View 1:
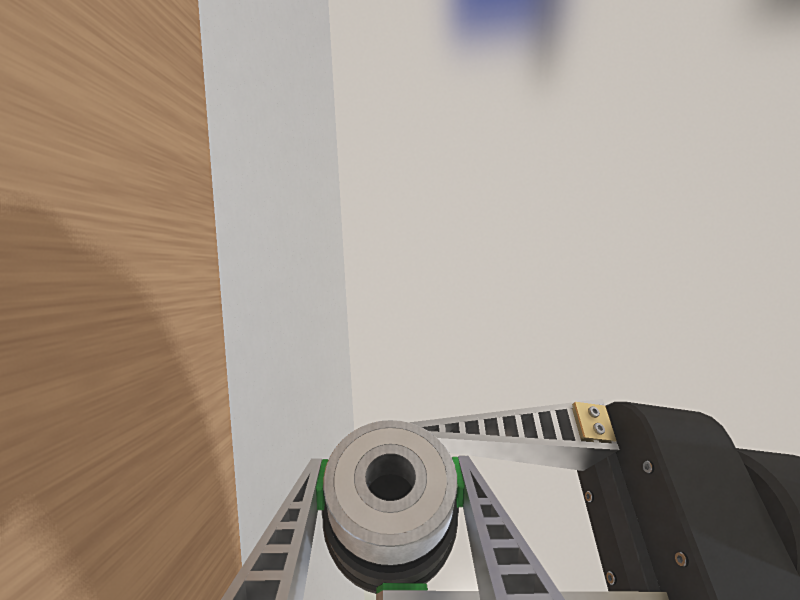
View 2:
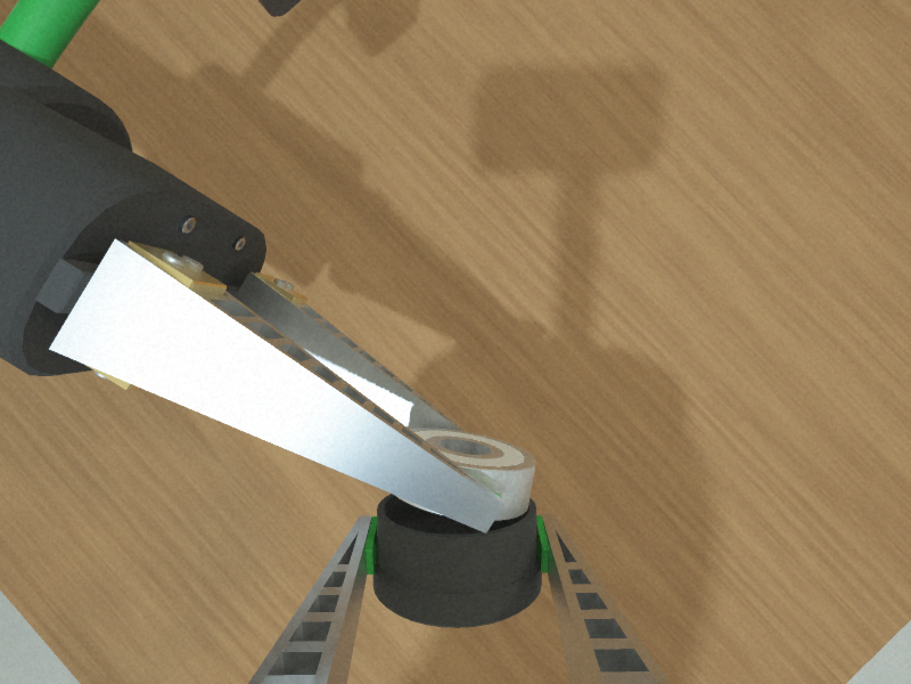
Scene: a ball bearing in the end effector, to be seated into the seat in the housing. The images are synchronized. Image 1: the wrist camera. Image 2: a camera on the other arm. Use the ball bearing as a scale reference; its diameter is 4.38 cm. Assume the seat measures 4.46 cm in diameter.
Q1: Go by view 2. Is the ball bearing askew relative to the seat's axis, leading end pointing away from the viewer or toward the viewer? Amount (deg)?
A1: 0°

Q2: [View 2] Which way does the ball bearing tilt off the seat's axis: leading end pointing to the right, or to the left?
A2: Left

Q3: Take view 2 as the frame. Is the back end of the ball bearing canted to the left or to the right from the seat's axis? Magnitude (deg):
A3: 10° right
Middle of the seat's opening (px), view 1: (390, 501)
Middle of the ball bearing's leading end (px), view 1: (390, 496)
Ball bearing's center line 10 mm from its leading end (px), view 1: (390, 482)
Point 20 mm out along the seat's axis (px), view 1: (390, 482)
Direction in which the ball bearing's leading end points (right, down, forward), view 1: [-0.02, 0.76, 0.65]
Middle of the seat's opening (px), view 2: (456, 504)
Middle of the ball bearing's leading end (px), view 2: (457, 490)
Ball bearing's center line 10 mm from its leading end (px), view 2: (462, 459)
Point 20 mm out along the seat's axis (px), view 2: (456, 440)
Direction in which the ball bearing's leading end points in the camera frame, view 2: [-0.16, 0.99, 0.05]
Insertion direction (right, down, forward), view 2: [0.01, 1.00, 0.04]
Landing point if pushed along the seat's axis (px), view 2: (457, 504)
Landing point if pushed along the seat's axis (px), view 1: (390, 500)

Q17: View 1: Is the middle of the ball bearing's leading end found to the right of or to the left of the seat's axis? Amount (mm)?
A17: 0 mm
